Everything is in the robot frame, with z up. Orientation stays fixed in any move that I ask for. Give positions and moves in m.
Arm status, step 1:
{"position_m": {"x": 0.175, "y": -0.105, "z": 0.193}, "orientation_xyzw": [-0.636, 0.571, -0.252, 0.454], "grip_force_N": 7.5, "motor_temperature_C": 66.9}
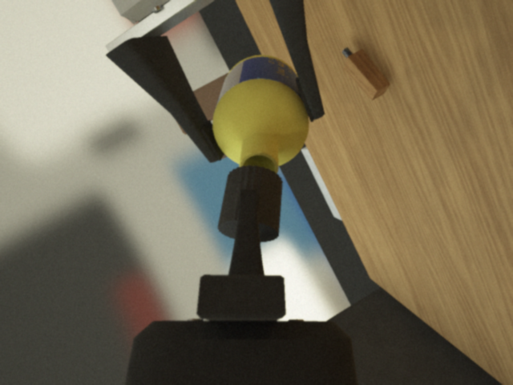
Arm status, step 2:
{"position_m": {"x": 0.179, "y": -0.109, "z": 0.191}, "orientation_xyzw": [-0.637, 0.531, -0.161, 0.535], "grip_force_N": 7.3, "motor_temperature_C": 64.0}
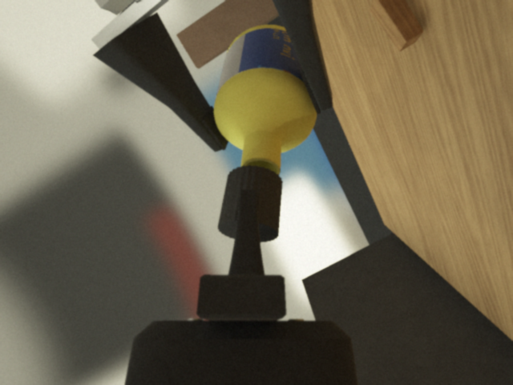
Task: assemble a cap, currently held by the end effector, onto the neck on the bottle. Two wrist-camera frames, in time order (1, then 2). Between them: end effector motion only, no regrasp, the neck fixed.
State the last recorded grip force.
7.3 N
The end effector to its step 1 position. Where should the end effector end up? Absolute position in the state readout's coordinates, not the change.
{"x": 0.175, "y": -0.105, "z": 0.193}
